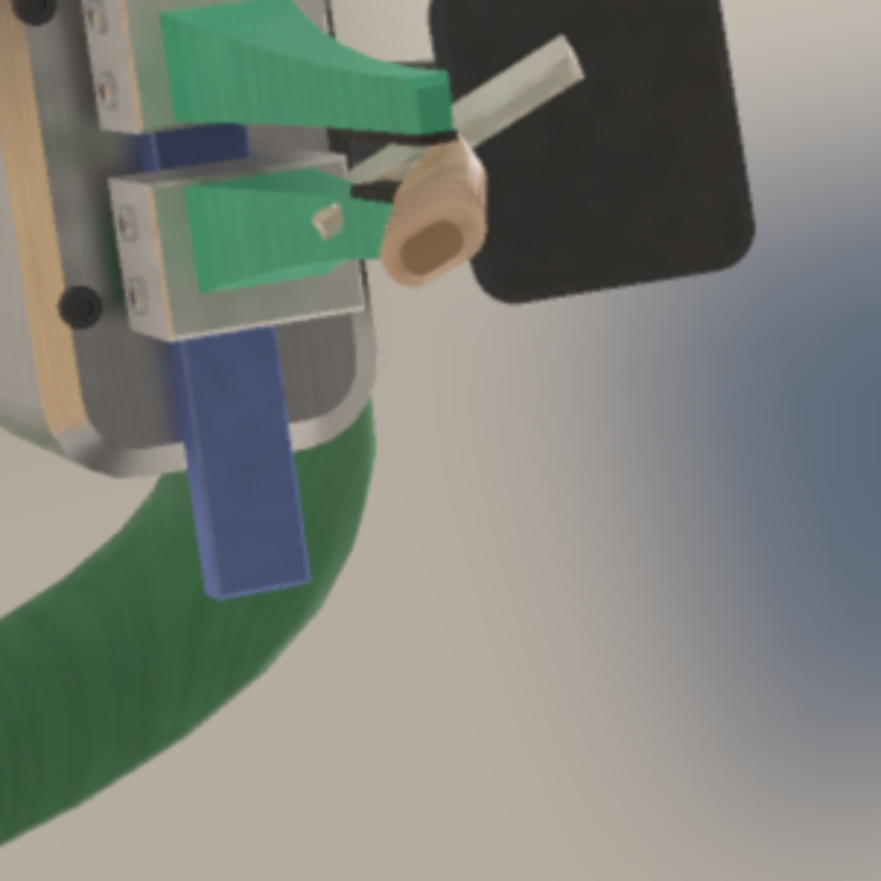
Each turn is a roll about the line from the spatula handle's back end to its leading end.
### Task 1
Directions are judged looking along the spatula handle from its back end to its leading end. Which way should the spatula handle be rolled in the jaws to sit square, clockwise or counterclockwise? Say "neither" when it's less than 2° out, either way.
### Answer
Counterclockwise
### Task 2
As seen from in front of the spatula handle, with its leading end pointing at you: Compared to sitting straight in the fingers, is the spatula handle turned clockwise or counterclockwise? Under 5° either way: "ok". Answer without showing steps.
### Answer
Counterclockwise
